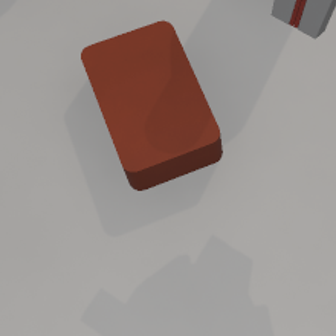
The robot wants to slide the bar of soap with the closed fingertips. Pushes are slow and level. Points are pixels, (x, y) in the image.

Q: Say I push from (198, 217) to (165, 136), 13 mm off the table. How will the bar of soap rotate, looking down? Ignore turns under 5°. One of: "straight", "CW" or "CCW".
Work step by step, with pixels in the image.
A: In the image, it goes mostly up.
The center of mass is at (151, 104).
The push's line passes through the center of mass.
Pushing up, through the center of mass, slides it with almost no turn.
Answer: straight
